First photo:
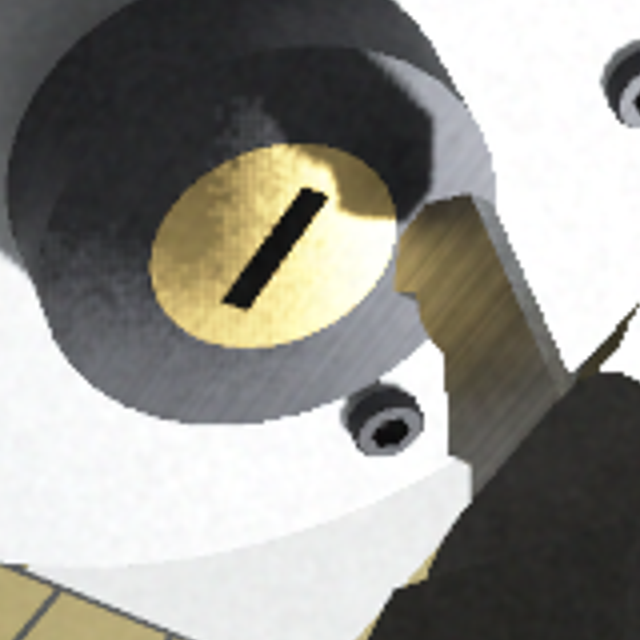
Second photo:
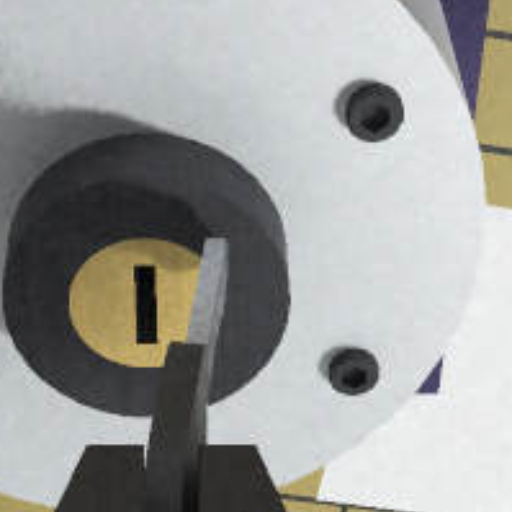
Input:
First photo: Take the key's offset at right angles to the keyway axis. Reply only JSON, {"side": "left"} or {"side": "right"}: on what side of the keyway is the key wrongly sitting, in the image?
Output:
{"side": "right"}
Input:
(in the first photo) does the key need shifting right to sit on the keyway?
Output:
no
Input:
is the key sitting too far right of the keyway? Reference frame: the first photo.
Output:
yes
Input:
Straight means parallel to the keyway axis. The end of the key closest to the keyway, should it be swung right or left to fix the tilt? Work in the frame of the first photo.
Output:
It should be swung left.
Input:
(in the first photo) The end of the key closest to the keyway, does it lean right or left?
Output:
It leans right.
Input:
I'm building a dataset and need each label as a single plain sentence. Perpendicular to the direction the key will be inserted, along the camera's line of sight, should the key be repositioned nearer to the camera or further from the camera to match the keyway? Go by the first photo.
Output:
It should be repositioned nearer to the camera.
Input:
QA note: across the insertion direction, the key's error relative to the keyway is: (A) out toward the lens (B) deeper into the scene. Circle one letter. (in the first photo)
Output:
B
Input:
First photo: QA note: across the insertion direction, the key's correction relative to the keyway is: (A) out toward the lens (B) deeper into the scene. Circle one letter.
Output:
A
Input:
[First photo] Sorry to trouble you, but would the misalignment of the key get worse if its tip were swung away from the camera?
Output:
Yes
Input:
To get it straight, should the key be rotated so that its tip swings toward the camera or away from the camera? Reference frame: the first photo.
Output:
Toward the camera
